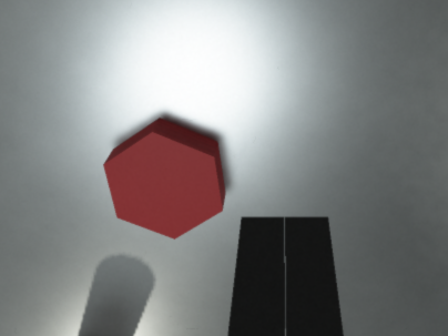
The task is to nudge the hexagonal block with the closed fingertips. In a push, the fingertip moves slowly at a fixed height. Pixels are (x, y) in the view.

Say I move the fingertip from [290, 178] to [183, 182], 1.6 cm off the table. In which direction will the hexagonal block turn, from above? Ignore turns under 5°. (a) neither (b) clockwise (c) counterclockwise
a
